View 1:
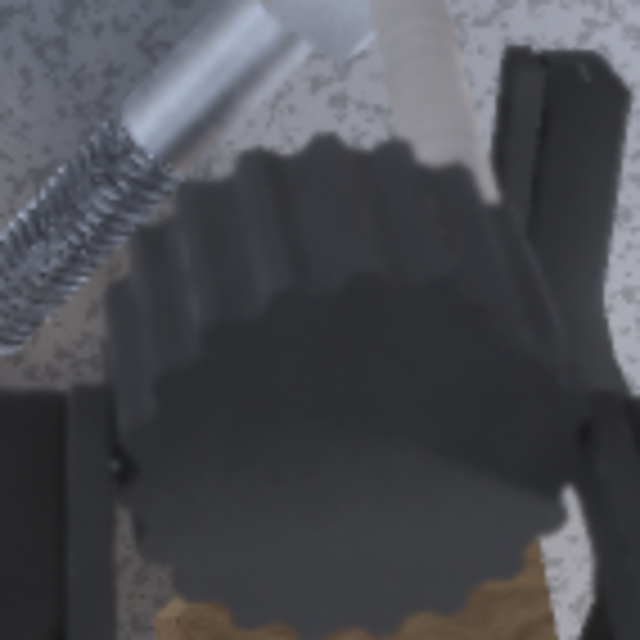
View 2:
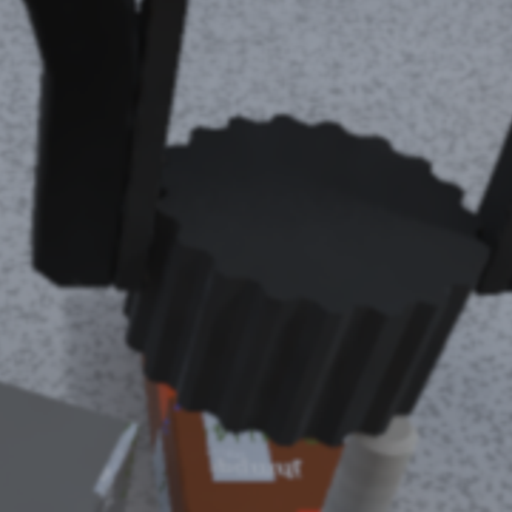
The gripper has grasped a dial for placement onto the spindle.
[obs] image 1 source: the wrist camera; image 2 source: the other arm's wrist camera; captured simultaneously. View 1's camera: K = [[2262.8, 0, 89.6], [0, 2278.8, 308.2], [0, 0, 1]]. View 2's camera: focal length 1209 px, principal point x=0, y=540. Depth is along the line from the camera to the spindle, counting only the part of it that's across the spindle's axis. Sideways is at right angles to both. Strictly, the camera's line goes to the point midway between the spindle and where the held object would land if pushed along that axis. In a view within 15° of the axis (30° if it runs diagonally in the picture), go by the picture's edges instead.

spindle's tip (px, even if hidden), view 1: x=479, y=306
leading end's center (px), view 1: x=319, y=321
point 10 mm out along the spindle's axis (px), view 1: x=503, y=406
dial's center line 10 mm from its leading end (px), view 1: x=346, y=428
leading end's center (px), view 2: x=273, y=338
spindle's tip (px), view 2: x=387, y=425
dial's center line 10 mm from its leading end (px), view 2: x=307, y=242
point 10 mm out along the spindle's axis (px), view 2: x=421, y=338
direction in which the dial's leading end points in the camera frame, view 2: [-0.10, 0.64, 0.76]
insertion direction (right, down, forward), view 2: [-0.03, 0.65, 0.76]
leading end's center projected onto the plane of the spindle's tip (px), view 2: x=258, y=395
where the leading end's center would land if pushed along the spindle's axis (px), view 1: x=310, y=256
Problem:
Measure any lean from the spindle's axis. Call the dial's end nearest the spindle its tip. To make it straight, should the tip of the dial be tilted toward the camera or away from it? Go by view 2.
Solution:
The tip should be tilted 2° away from the camera.
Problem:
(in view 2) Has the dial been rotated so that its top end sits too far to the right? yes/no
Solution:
yes
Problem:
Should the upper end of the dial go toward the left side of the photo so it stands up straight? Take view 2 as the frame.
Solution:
Yes
